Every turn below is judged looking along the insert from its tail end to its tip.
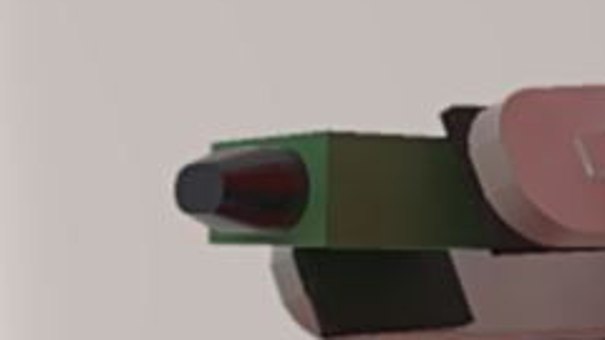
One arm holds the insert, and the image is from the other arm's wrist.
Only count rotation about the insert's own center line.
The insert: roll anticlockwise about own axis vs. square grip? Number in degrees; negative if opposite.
23

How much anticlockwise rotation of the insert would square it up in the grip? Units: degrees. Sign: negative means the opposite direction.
-23
